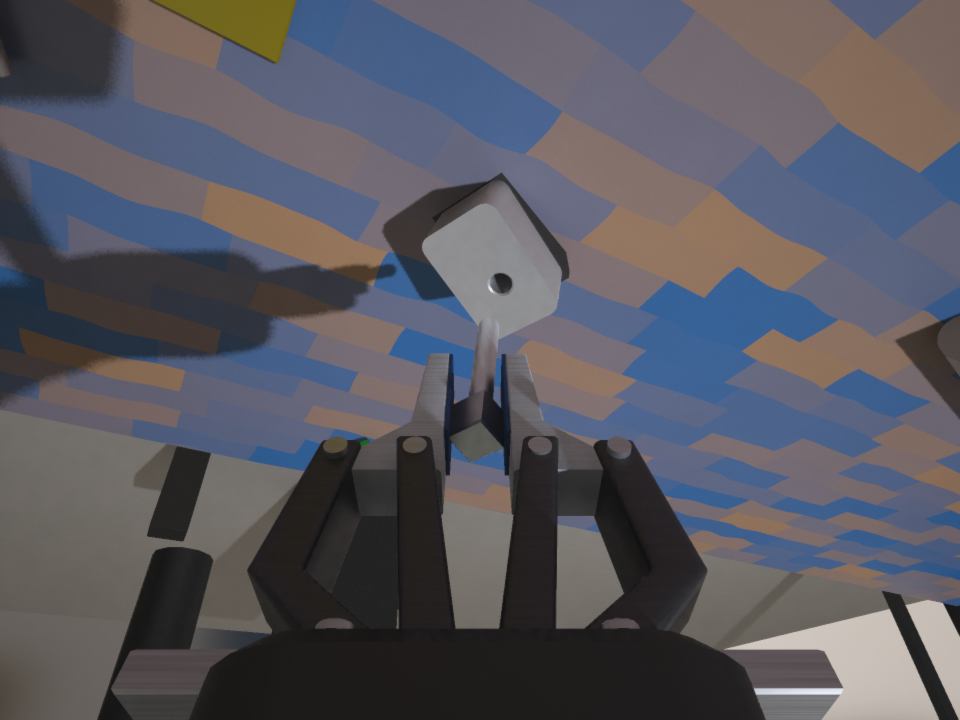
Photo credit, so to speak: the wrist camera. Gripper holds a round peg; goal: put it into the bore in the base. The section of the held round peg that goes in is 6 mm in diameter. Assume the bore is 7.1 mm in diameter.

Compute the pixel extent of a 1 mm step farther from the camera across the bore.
2.8
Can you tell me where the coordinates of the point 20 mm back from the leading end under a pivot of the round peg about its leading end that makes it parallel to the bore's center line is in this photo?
(475, 365)
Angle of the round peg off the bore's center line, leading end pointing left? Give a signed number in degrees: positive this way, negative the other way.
+6.3
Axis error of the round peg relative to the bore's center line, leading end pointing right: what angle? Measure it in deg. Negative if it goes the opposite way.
-6.3
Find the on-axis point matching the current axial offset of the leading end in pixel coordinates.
(489, 316)
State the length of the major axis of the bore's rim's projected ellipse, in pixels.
23
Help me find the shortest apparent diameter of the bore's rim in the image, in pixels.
20
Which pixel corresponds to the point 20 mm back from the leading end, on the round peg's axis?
(484, 366)
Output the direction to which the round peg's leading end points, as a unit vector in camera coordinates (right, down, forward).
[0.08, -0.59, 0.81]
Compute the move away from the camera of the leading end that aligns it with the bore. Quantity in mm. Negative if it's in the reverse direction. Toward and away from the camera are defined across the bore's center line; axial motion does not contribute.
-3
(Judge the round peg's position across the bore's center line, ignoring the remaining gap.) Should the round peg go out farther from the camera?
No
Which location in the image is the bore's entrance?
(500, 284)
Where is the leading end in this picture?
(489, 325)
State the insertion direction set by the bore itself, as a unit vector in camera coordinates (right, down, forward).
[0.19, -0.57, 0.80]
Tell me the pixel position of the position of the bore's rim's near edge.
(503, 274)
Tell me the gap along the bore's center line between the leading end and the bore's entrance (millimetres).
20
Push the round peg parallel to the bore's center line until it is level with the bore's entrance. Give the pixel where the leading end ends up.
(499, 292)
